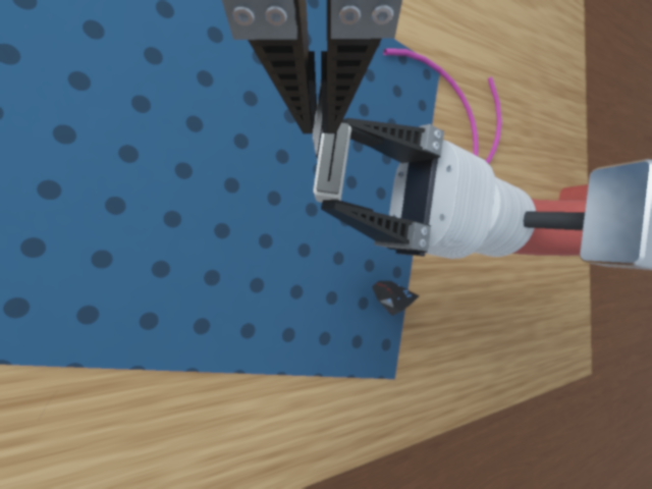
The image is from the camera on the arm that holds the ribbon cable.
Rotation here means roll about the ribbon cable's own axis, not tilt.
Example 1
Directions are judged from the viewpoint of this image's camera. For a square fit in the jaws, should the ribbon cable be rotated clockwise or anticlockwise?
Anticlockwise
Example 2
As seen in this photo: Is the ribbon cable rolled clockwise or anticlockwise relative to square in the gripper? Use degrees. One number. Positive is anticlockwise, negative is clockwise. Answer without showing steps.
-8
